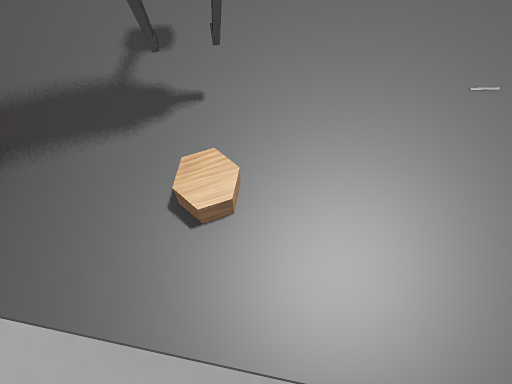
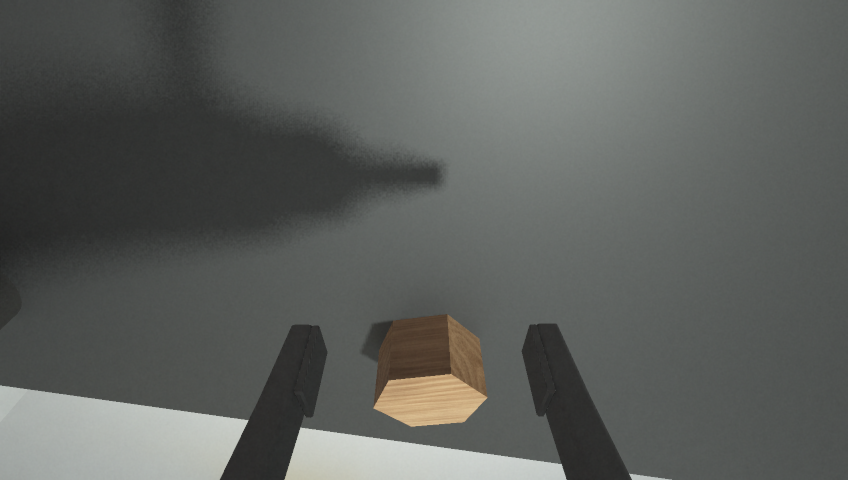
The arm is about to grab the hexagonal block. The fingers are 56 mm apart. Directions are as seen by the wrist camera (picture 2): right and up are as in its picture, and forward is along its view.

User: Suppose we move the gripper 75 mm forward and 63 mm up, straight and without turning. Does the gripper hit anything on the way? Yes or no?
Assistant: Yes

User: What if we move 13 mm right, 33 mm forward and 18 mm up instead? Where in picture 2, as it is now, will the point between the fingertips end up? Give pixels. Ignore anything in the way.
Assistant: [460, 264]

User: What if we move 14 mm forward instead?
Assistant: [424, 325]

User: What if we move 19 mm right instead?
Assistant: [491, 338]

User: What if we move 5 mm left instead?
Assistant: [407, 338]
